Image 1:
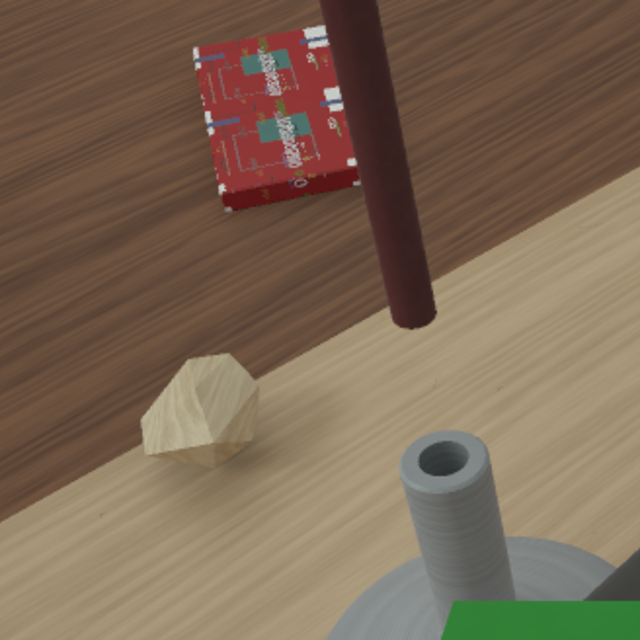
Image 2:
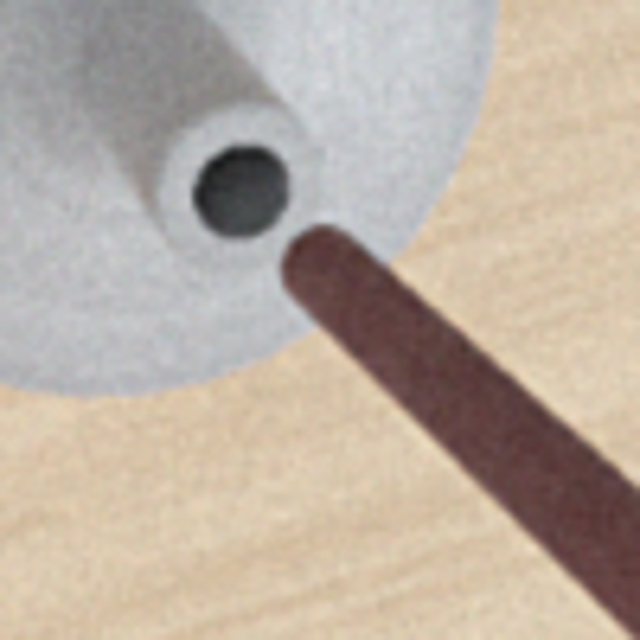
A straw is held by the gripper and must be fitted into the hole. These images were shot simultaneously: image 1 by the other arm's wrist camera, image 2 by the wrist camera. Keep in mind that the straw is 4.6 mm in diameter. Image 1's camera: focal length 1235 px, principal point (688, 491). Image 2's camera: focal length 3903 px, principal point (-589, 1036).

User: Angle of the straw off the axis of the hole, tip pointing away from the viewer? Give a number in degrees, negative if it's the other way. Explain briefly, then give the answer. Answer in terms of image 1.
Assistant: If it were straight, the straw would be seen about 54° from end-on
It's seen about 50° from end-on
Its back end leans 54 - 50 = 4° toward the viewer, so its tip points away from the viewer
Answer: 4

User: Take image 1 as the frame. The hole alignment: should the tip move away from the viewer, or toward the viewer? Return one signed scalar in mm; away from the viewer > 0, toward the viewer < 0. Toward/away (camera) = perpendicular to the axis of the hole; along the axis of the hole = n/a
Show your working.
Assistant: Image 1: tip at (414, 314), hole at (443, 458)
Image 2: tip at (321, 266), hole at (242, 192)
Let g be the gap along the axis, d the offset away from image 1's camera, and s the offset to the right in image 1
s ≈ 0.3 mm
In image 1 it looks 15.1 mm out along the axis: 0.73 g + 0.68 d = 15.1
In image 2 it looks 0.9 mm across the axis (right is positive): -0.79 d - 0.62 s = 0.9
Solving: g = 22.0 mm, d = -1.4 mm
Answer: 1.4

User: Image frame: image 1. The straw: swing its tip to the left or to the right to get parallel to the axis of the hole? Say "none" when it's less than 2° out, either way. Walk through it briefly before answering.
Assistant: Tip at (414, 314)
20 mm back along its center line: (378, 145)
If it were straight, that would be at (374, 138)
The difference has a component of 2.0 px to the right
At about 11.24 px/mm, that's 2.0 / 11.24 = 0.2 mm
Its back end leans asin(0.2 / 20) = 1° that way, so its tip points to the left
Answer: none
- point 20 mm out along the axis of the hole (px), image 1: (412, 321)
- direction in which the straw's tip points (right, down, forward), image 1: [-0.01, 0.65, 0.76]
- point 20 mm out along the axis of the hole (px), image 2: (311, 283)
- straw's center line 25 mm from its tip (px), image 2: (434, 372)
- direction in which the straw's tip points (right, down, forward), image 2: [0.00, -0.39, 0.92]
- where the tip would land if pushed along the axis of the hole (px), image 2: (244, 167)
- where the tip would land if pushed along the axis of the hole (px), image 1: (448, 466)

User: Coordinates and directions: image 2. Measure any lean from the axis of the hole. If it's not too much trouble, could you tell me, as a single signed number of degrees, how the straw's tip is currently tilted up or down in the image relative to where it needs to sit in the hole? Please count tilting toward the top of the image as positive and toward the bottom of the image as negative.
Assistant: -4°

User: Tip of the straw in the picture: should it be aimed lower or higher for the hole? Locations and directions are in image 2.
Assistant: higher
